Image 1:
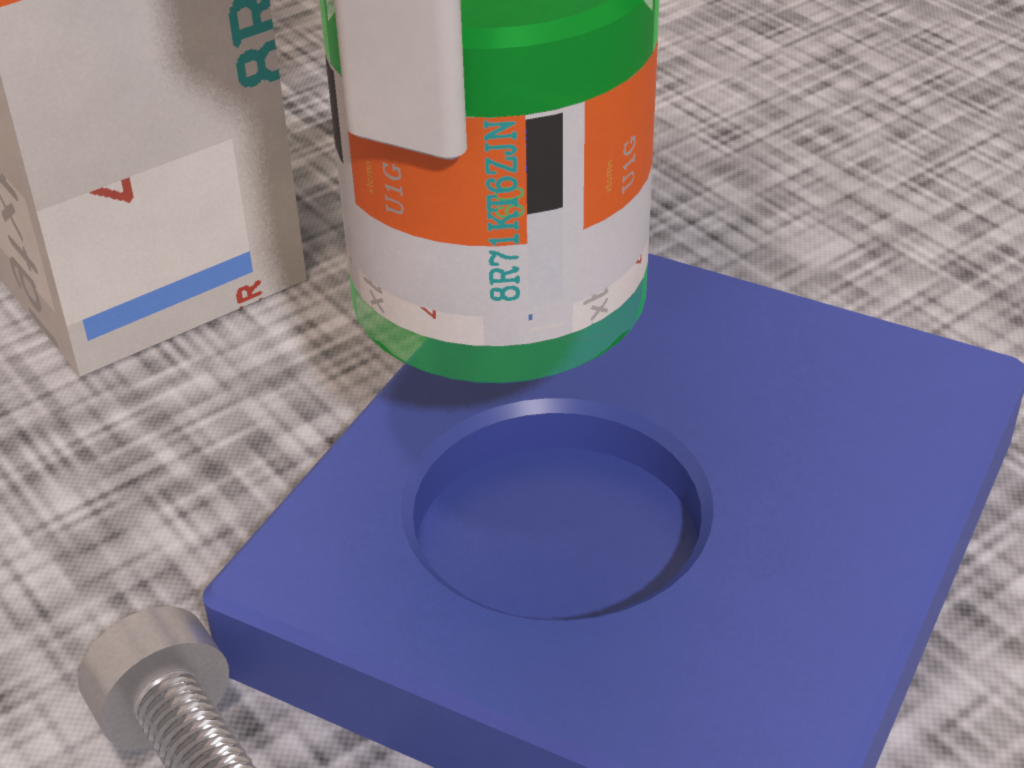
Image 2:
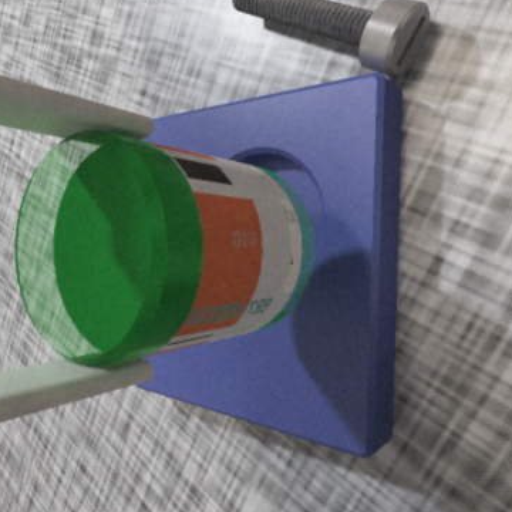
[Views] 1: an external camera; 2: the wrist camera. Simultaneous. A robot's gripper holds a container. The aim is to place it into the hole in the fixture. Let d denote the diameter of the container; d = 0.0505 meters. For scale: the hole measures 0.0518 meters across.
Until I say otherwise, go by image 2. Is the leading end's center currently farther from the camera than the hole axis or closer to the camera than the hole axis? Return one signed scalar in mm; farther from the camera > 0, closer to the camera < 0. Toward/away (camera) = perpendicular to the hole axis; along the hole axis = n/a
-16.3
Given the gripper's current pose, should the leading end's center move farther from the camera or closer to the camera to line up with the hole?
farther
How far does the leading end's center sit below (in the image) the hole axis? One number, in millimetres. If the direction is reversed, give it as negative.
+9.6
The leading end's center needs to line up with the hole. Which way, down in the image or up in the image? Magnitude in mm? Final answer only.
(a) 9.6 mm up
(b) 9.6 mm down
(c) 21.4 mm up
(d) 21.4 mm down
a
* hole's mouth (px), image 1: (556, 501)
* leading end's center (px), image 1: (499, 295)
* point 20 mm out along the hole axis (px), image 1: (556, 418)
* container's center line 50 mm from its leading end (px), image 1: (490, 33)
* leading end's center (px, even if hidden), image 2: (239, 248)
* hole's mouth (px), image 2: (255, 221)
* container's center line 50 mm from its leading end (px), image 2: (119, 248)
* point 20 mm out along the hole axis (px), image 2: (224, 218)
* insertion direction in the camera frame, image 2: [0.68, 0.00, 0.73]
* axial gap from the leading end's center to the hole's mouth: 33.9 mm
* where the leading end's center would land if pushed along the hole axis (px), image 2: (293, 248)
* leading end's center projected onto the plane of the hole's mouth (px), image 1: (503, 439)
